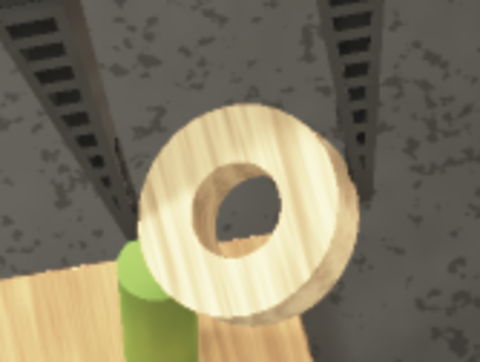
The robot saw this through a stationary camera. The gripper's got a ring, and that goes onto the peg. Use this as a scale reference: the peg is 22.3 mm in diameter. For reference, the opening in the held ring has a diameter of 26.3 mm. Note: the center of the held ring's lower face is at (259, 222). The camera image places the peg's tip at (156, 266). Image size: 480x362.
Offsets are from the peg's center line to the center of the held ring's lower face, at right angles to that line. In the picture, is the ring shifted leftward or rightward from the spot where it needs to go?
It's shifted rightward.
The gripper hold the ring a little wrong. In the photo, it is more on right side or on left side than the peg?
Right side
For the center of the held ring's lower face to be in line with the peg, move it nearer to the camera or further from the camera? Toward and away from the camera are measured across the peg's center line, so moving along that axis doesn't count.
Nearer
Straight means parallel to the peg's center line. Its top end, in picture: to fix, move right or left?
right
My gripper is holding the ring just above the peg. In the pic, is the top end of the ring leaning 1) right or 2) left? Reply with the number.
2
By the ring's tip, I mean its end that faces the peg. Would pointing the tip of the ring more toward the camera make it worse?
No
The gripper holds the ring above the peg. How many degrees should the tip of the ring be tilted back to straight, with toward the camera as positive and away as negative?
+21°
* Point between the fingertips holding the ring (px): (249, 216)
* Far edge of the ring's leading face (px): (242, 124)
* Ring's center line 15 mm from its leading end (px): (237, 210)
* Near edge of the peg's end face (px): (156, 300)
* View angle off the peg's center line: 33°
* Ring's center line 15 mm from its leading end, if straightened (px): (260, 190)
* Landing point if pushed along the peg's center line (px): (258, 255)
